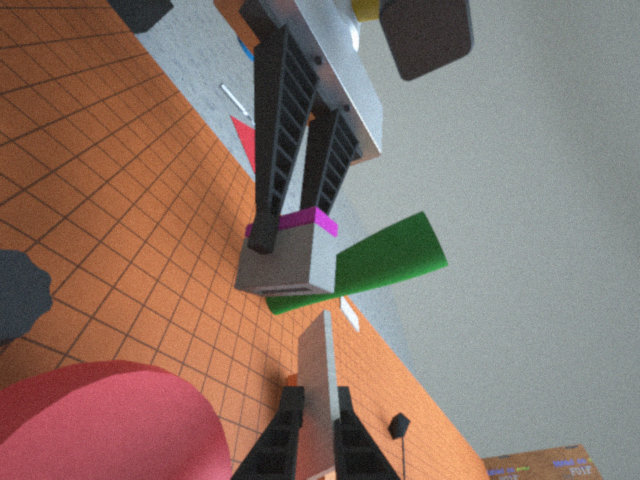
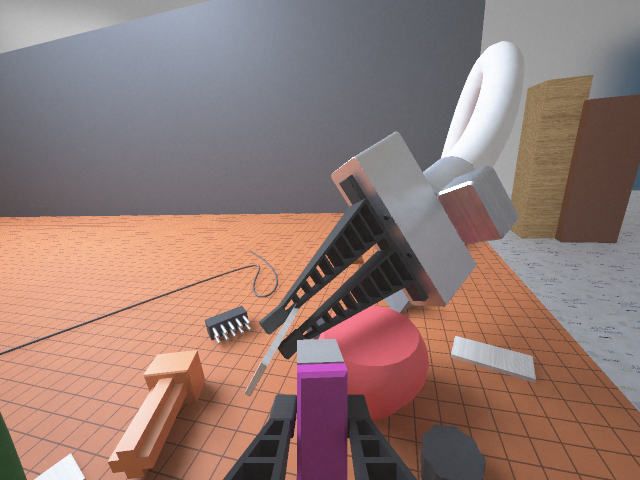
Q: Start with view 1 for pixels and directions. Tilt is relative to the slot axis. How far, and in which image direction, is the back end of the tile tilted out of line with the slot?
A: 4° to the right
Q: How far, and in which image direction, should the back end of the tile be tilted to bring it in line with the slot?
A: 4° to the left
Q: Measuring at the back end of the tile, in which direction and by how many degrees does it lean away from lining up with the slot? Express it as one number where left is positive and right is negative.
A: -4°
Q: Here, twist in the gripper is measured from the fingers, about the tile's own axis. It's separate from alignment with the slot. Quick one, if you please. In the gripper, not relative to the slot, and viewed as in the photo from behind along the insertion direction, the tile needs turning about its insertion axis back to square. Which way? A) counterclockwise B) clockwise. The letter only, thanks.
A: A
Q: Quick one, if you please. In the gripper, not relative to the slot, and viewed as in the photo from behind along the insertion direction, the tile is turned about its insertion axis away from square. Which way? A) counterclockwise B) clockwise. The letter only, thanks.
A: B
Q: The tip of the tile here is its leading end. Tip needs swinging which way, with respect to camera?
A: Toward the camera.
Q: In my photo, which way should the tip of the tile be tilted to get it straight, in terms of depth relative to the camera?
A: Toward the camera
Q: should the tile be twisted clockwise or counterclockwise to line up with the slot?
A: clockwise
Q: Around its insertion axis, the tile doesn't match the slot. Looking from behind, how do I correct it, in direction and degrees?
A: Clockwise by 28°
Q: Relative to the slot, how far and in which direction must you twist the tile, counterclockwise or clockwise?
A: Twist it 28° clockwise.
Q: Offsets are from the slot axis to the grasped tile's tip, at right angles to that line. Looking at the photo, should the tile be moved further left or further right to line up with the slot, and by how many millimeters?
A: Further left, 16 mm
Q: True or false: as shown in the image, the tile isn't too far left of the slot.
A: True
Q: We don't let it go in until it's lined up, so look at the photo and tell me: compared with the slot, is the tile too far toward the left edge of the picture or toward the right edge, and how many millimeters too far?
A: Toward the right edge, 16 mm
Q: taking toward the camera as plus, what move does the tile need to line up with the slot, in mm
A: +25 mm
